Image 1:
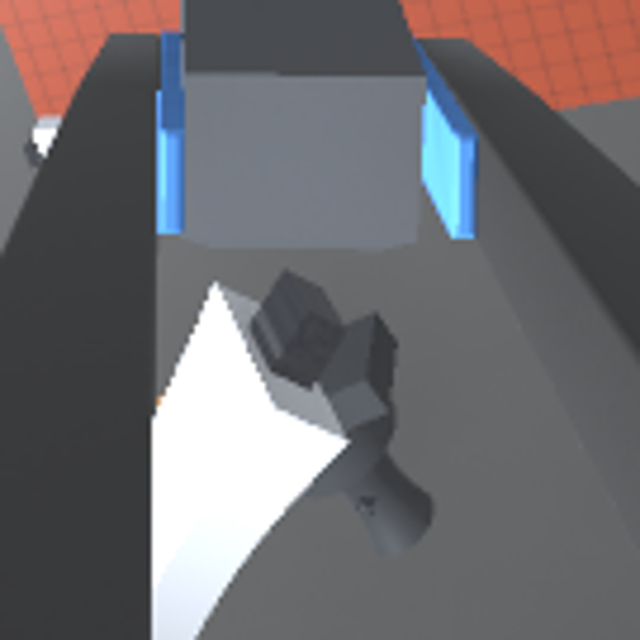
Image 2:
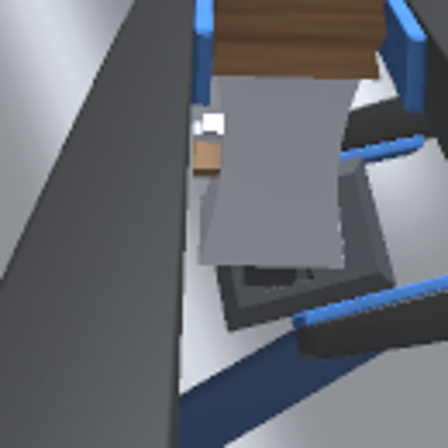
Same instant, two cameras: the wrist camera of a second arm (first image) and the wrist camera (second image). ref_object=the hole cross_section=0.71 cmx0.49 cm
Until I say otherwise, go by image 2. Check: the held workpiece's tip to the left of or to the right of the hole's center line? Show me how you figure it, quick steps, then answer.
Tip at [267, 270], hole at [284, 265]
Gap along the axis ≈ 16.2 mm
Pushed straight in, it lands at [265, 277]
Its miss has a component of 19.6 px left
Scale that way ≈ 6.88 px/mm
Offset = 19.6 / 6.88 = 2.8 mm
Answer: Left
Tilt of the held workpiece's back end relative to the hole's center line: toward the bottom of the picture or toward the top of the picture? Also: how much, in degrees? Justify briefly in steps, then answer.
Tip at [267, 270]
30 mm back along its center line: [282, 102]
If it were straight, that would be at [274, 252]
The difference has a component of 155.8 px toward the top of the picture
At about 9.53 px/mm, that's 155.8 / 9.53 = 16.3 mm
Its back end leans asin(16.3 / 30) = 33° that way, so its tip points toward the bottom of the picture
Answer: Up, 33 degrees
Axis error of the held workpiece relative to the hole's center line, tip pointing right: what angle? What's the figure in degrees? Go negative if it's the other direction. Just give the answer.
-3
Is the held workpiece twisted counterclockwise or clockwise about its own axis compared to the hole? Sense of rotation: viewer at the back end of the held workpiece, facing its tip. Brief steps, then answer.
Across its tip, its midline runs from [241, 269] to [293, 271]
Matched to the hole, that would run from [242, 275] to [292, 265]
So it's rolled about 13° clockwise
Answer: Clockwise
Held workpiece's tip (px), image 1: [316, 299]
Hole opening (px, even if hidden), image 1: [316, 157]
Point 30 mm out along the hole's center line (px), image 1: [303, 454]
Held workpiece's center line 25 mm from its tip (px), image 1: [170, 527]
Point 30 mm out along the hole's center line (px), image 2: [293, 248]
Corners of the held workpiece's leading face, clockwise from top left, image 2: [241, 253], [292, 255], [294, 287], [242, 286]
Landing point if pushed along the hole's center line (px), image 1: [323, 138]
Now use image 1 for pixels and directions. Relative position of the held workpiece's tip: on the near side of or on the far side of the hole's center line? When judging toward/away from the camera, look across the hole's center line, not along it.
Far side
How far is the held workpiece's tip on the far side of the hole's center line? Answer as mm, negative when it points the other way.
3.2
